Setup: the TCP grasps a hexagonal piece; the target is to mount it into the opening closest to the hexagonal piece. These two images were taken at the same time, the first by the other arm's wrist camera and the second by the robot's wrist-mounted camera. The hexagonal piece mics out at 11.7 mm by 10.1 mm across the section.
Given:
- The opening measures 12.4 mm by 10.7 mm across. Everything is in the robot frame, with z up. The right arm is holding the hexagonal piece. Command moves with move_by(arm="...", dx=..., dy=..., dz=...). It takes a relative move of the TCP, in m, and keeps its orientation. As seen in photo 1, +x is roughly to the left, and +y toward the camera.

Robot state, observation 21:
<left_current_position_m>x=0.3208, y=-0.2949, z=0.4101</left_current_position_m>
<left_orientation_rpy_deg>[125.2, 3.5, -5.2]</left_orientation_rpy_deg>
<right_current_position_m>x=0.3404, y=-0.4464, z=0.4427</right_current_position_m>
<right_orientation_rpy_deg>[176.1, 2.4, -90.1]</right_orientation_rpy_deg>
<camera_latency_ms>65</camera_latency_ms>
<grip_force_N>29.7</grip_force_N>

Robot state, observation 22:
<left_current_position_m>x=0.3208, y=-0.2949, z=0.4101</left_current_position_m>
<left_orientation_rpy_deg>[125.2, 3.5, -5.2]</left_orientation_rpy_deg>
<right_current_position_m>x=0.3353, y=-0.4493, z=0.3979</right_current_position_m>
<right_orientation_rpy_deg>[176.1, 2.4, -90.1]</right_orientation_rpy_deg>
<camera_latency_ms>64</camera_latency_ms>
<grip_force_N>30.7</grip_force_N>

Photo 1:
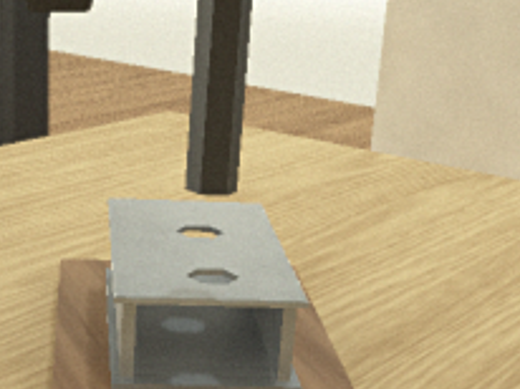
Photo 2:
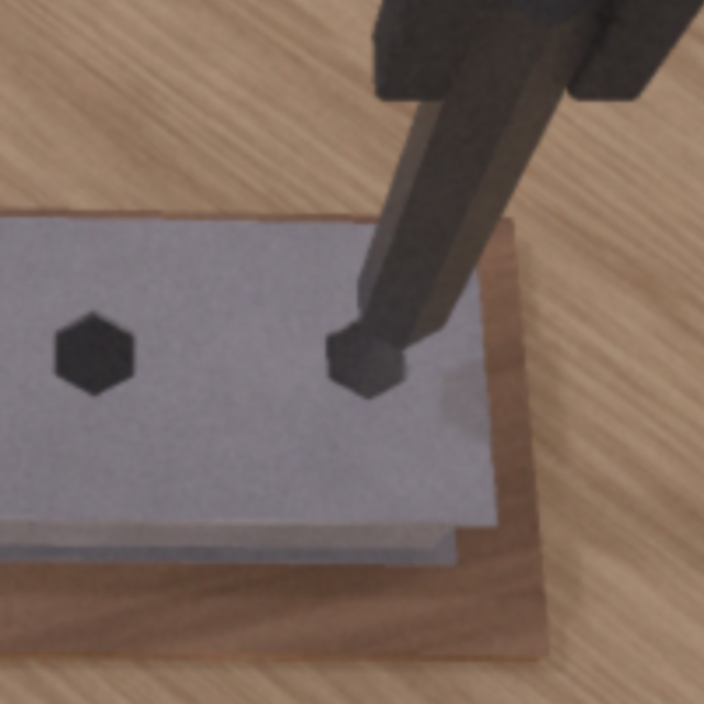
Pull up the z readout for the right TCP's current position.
0.3979

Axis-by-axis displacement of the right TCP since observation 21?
x=-0.0051, y=-0.0029, z=-0.0448

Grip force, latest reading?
30.7 N
